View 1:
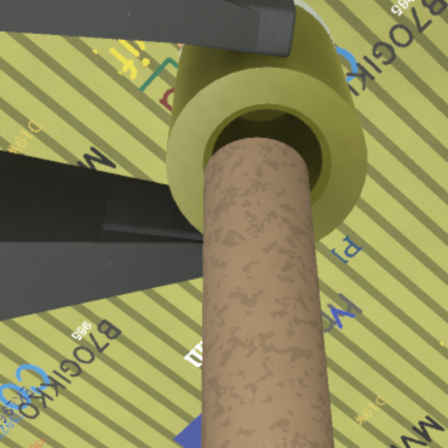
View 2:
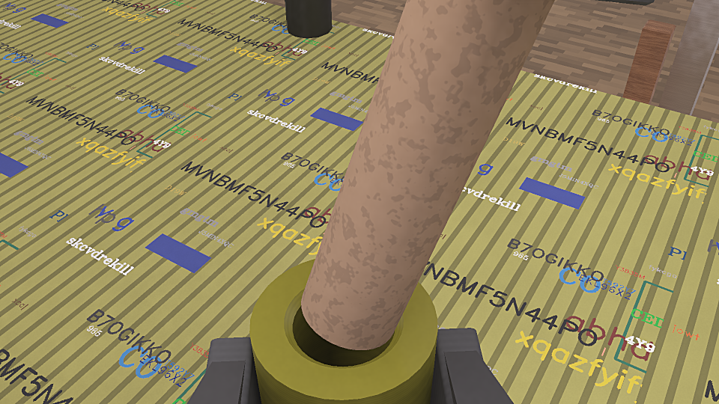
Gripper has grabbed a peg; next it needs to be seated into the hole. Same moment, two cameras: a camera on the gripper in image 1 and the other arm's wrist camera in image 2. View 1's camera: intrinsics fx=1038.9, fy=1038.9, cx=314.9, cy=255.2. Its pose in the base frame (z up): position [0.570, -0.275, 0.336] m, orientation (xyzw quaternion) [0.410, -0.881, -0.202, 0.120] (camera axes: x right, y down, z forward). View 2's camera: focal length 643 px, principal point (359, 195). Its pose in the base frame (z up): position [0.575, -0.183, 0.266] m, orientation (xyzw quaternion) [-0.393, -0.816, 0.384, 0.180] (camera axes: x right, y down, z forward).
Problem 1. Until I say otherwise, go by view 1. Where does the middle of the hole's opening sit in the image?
(267, 165)
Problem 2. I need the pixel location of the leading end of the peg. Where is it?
(255, 170)
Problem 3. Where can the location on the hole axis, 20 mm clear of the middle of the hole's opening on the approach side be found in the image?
(272, 216)
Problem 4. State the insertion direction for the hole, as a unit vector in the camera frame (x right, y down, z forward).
[-0.08, -0.46, 0.88]
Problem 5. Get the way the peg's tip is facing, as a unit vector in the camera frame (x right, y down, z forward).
[-0.07, -0.71, 0.70]
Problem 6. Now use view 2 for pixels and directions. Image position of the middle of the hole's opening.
(343, 319)
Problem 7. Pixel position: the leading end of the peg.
(345, 319)
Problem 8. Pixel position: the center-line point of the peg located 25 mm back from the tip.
(391, 209)
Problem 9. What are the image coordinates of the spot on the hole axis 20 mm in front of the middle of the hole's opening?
(341, 236)
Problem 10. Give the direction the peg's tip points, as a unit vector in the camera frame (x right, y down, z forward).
[-0.30, 0.79, 0.54]
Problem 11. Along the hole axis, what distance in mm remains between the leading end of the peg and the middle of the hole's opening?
2.2 mm
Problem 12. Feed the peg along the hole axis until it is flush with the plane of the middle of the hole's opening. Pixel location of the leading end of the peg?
(345, 327)
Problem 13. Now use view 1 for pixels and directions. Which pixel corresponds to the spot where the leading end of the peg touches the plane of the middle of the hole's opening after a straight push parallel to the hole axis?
(255, 165)
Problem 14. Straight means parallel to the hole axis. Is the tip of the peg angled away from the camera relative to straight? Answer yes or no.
no
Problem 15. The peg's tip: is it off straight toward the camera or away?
Toward, by 18°.
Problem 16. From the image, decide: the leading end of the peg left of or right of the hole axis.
Left
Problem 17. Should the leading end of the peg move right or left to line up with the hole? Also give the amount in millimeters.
2.0 mm right
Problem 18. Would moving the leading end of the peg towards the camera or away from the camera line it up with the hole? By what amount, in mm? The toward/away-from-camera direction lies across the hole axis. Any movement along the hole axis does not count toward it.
0.1 mm away
